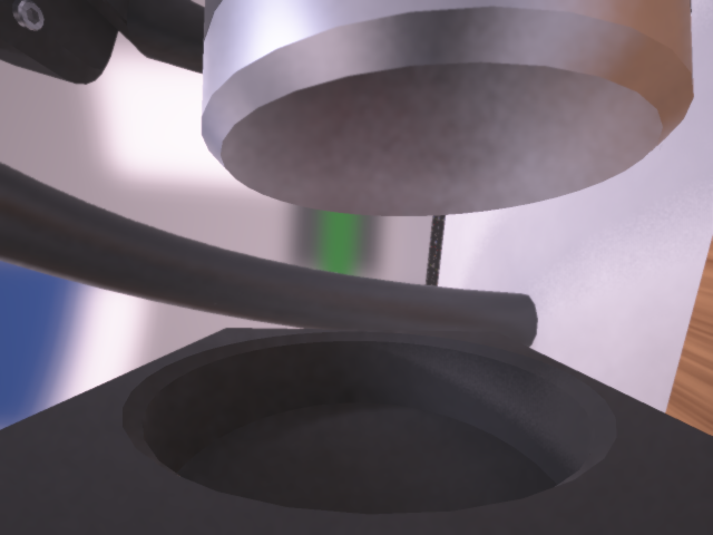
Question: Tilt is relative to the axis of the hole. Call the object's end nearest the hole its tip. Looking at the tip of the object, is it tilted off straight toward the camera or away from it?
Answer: Toward
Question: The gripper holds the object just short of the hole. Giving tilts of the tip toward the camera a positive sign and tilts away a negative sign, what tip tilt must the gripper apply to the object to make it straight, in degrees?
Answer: -3°
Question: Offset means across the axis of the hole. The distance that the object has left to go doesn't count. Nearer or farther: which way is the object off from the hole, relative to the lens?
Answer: Nearer
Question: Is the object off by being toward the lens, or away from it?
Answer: Toward the lens, 10.6 mm.
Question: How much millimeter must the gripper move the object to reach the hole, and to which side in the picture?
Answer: 7.4 mm to the left
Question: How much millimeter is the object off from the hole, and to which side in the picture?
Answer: 7.4 mm to the right
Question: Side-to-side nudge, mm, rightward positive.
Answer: -7.4 mm
